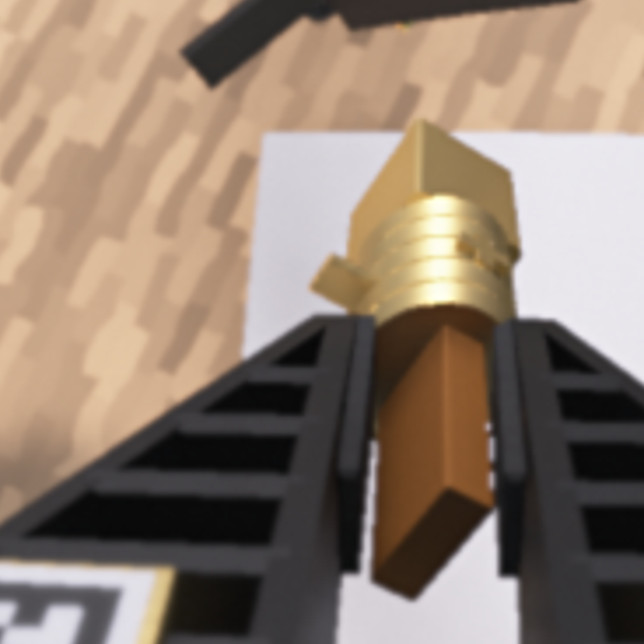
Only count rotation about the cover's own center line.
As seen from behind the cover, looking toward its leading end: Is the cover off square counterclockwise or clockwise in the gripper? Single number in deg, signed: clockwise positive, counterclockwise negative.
+32

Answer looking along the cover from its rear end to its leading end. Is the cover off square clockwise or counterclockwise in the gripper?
clockwise
